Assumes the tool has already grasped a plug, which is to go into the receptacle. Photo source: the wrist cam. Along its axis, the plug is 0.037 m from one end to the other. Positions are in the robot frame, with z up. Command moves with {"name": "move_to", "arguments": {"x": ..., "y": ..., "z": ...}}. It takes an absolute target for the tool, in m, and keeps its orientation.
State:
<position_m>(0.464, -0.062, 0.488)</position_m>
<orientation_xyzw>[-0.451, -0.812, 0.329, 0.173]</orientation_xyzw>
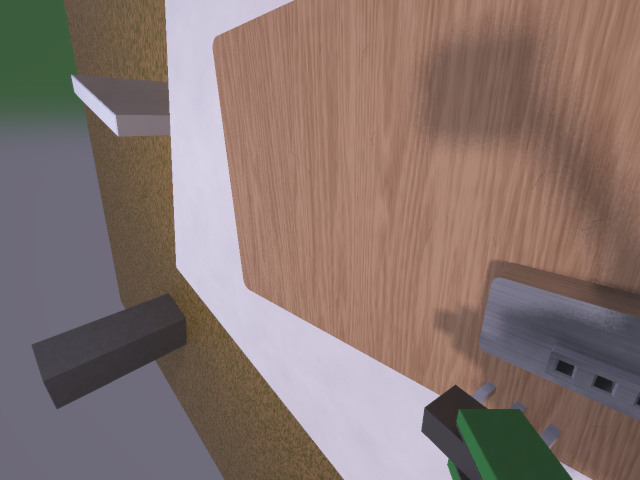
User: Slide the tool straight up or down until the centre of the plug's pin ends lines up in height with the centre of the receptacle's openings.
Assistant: {"name": "move_to", "arguments": {"x": 0.464, "y": -0.062, "z": 0.471}}
